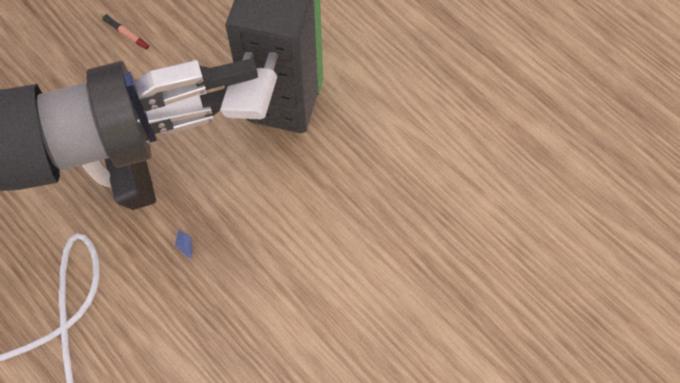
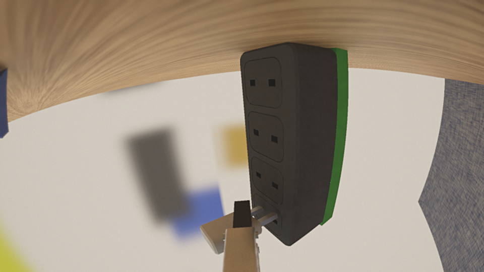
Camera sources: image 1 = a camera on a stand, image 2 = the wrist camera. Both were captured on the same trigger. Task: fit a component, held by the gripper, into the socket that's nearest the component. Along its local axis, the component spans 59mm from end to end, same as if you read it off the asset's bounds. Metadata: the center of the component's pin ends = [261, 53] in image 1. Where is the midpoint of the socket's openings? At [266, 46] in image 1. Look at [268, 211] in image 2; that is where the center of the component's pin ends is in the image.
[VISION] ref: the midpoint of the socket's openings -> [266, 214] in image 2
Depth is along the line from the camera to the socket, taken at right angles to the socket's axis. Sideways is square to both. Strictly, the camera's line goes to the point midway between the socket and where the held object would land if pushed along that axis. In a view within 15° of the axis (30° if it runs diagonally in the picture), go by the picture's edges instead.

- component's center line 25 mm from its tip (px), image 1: [253, 78]
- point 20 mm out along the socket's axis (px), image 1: [259, 67]
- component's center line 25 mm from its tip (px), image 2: [244, 223]
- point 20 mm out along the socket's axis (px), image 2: [249, 223]
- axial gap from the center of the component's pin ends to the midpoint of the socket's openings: 1.8 mm
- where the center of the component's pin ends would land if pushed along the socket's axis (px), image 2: [269, 210]
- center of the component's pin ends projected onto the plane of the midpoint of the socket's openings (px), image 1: [262, 51]
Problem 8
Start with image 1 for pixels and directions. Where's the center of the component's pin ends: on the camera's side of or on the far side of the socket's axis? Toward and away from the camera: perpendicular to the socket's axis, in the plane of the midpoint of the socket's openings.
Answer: far side
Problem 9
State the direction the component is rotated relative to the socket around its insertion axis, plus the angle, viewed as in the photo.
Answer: counterclockwise, 18°
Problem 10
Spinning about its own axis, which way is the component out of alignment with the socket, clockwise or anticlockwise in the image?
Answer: It's out anticlockwise.
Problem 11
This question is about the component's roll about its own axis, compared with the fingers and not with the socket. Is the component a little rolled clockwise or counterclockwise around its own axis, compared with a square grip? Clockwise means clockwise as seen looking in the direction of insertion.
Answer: counterclockwise
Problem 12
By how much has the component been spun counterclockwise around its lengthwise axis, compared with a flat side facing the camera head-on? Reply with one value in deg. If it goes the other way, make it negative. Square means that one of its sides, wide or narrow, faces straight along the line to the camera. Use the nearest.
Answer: 32
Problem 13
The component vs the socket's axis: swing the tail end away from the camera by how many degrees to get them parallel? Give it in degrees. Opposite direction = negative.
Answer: 1
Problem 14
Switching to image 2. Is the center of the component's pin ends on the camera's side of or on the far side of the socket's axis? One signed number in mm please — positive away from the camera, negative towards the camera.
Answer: -9.6
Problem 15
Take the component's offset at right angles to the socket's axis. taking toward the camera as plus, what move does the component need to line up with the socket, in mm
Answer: -9.6 mm
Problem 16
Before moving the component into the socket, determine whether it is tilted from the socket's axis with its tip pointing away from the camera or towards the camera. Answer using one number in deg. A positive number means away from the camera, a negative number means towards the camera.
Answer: -1
